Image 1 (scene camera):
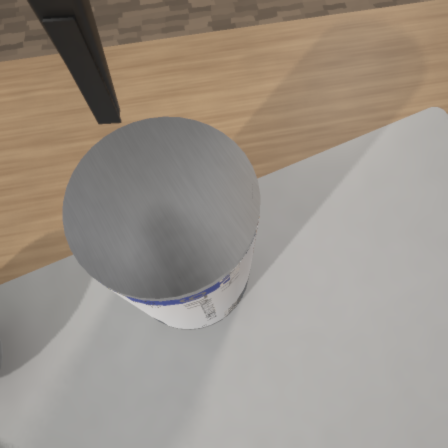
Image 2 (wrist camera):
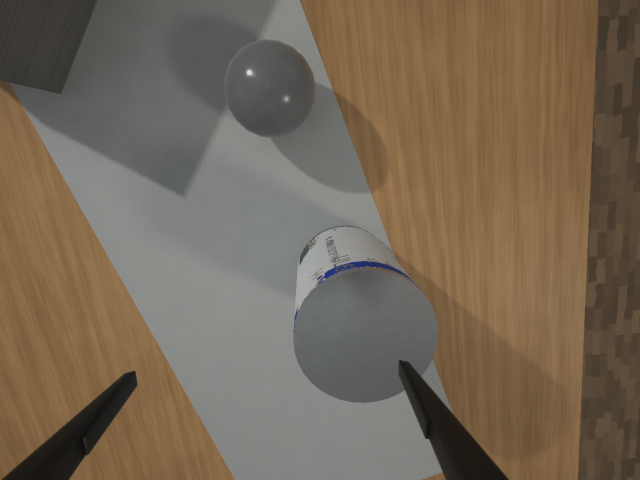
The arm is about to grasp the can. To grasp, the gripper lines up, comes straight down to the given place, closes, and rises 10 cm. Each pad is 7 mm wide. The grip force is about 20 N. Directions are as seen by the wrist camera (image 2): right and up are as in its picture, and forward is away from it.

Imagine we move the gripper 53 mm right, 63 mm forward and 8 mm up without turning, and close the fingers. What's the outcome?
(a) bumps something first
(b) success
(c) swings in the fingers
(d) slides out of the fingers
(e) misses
b

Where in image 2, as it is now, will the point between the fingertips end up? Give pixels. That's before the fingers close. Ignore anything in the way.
[378, 318]

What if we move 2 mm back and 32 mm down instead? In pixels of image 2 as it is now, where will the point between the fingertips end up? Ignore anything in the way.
[268, 454]

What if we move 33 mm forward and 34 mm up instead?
[278, 279]

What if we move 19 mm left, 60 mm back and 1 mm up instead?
[157, 458]

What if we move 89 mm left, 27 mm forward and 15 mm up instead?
[87, 321]

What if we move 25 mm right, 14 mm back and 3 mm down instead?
[333, 394]

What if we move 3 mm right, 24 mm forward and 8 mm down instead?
[281, 371]

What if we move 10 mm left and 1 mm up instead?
[245, 370]

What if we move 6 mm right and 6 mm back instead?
[282, 378]
